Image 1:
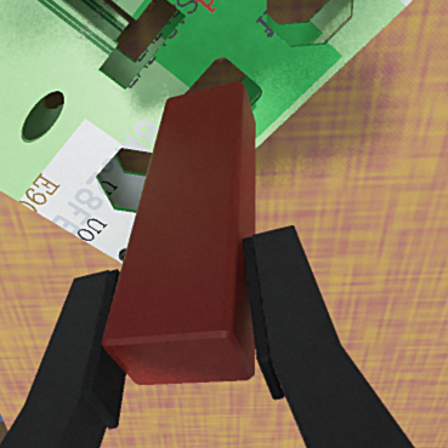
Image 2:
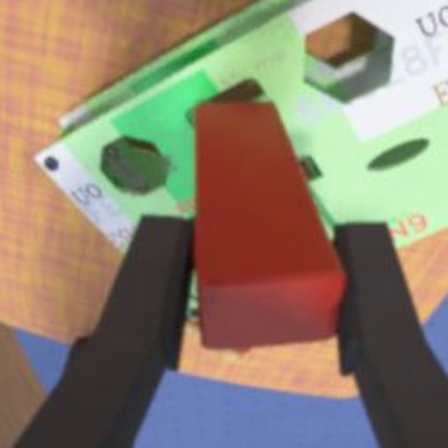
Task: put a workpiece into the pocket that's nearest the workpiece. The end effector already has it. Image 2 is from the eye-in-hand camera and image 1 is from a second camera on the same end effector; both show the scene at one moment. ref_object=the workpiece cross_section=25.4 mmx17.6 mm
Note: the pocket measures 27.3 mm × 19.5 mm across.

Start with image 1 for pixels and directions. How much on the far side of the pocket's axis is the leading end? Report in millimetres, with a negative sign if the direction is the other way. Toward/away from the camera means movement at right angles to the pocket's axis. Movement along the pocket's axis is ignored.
+0.1
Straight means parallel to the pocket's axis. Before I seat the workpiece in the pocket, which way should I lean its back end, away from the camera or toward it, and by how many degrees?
Toward the camera, by 10 degrees.
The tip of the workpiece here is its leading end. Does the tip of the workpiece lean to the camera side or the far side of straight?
It leans to the camera side, by 10°.
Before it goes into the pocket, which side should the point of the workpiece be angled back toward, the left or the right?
It should be angled back toward the left.
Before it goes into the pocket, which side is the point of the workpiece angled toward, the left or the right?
It's angled toward the right.
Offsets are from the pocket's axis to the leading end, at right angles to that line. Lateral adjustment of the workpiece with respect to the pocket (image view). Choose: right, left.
Right
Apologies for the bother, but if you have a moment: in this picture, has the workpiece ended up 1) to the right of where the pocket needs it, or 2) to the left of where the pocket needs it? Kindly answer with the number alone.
2
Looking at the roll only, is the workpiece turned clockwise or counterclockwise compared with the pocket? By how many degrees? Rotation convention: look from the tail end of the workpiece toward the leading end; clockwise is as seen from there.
Clockwise, 31 degrees
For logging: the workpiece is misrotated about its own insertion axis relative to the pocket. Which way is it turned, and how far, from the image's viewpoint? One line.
clockwise 31 degrees
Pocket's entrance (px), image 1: (215, 103)
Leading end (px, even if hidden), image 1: (211, 111)
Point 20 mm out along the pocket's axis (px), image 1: (217, 131)
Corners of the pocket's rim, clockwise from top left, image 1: (220, 53), (266, 91), (209, 148), (165, 114)
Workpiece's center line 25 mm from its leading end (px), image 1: (204, 163)
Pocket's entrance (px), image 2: (232, 117)
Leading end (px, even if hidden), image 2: (235, 127)
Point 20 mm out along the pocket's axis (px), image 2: (227, 152)
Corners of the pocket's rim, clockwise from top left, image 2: (181, 112), (253, 74), (284, 122), (213, 156)
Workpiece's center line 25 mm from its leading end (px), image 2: (242, 165)
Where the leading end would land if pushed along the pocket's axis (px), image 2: (237, 118)
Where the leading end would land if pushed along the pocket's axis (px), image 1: (210, 103)
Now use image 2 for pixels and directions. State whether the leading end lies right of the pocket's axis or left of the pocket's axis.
Right
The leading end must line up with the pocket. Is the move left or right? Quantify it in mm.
Left, 1.4 mm
